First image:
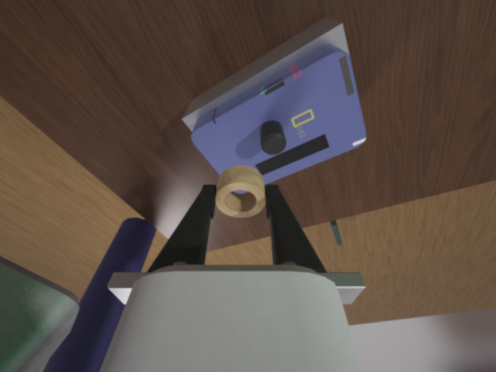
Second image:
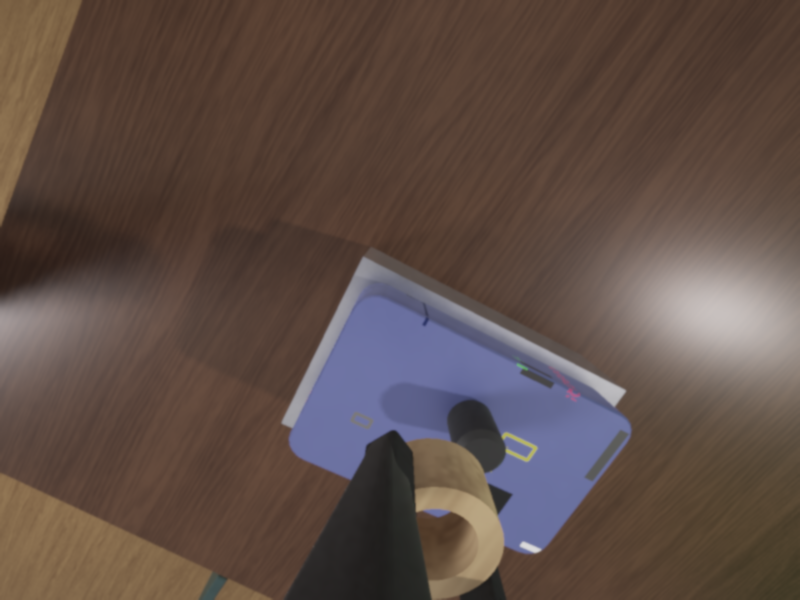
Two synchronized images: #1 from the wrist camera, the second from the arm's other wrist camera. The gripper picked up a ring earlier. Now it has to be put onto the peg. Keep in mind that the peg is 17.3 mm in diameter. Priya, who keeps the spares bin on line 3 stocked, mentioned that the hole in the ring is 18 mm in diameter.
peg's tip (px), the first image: (273, 145)
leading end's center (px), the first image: (241, 183)
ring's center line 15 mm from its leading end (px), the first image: (240, 201)
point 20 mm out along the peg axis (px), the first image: (276, 163)
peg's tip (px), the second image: (481, 456)
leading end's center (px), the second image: (427, 488)
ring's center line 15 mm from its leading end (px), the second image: (433, 545)
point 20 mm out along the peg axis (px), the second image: (498, 506)
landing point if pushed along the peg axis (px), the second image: (421, 421)
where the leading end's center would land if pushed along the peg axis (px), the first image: (242, 157)
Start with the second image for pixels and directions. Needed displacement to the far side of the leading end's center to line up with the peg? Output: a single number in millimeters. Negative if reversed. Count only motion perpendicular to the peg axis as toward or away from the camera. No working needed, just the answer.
16.9
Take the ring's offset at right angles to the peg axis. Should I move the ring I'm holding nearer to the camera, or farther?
I should move it farther.
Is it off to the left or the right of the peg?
left
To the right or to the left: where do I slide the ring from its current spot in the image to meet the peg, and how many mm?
To the right, 16.4 mm
